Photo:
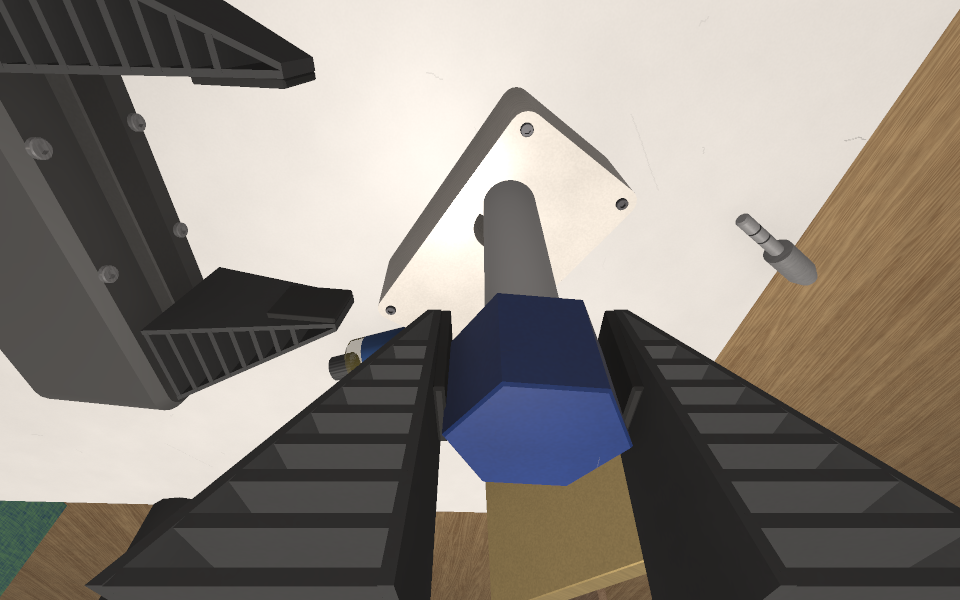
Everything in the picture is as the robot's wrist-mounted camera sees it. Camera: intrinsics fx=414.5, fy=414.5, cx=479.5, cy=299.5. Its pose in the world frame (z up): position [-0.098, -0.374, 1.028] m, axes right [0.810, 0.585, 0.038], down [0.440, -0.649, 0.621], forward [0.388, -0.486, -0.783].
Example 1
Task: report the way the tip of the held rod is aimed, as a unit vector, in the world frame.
[0.03, 0.02, -1.00]
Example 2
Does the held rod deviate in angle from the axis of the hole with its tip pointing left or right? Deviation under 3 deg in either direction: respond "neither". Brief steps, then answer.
Tip at x=509, y=205
50 mm back along its center line: x=520, y=291
If it were straight, that would be at x=527, y=291
The difference has a component of 7.2 px left
At about 3.92 px/mm, that's 7.2 / 3.92 = 1.8 mm
Its back end leans asin(1.8 / 50) = 2° that way, so its tip points right
Final answer: neither
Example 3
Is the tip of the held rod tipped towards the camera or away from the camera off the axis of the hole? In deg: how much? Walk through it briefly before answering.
If it were straight, the held rod would be seen about 26° from end-on
It's seen about 26° from end-on
Its back end leans 26 - 26 = 0°
Final answer: 0 deg
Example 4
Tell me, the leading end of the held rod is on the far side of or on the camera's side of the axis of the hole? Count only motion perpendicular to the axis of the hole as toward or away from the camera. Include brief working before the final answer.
Tip at x=509, y=205, hole at x=499, y=228
Gap along the axis ≈ 0.5 mm
Pushed straight in, it lands at x=509, y=204
Its miss has a component of 21.5 px towards the camera
Scale that way ≈ 2.51 px/mm
Offset = 21.5 / 2.51 = 8.6 mm
Final answer: camera's side
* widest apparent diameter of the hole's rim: 52 px
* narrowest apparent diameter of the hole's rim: 46 px
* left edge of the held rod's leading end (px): x=483, y=209
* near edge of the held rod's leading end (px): x=505, y=180
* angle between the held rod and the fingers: 0 deg
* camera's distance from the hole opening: 15.4 cm
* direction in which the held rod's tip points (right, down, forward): [0.00, -0.62, 0.78]
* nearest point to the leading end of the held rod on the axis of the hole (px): x=499, y=229
